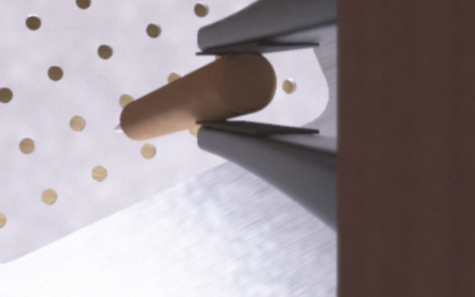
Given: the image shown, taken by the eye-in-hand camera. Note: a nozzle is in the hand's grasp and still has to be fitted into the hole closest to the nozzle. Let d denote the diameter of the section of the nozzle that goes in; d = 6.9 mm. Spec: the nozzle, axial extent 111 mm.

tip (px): (115, 129)
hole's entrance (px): (77, 123)
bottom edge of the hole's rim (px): (77, 131)
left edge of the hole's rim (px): (69, 123)
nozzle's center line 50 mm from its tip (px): (156, 114)
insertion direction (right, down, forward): [-0.14, 0.03, 0.99]
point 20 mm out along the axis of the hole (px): (84, 124)

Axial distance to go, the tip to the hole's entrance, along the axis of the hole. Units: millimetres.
Hard to tell when looking along the axis: probably 57 to 89 mm. A look from the side would help.
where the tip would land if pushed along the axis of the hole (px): (80, 124)

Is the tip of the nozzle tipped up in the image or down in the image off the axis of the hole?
down

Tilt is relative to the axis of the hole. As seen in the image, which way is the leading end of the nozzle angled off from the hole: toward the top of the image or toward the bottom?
bottom
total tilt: 6 deg
